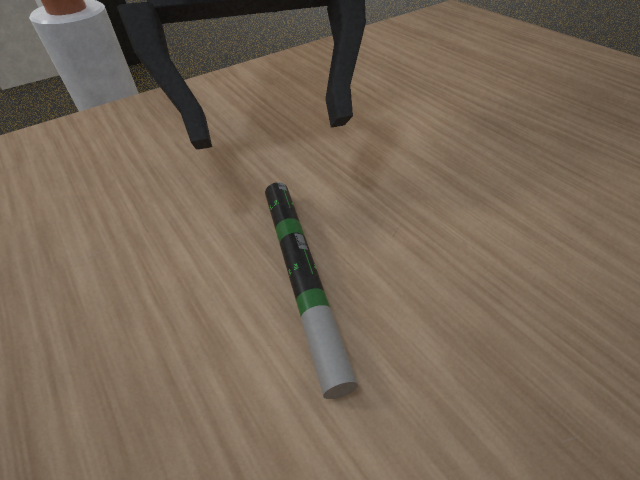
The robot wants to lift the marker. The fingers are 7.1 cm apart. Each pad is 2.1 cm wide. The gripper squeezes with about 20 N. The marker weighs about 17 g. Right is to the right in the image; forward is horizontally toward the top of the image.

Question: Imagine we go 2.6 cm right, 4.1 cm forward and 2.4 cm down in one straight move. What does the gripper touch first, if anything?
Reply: Nothing
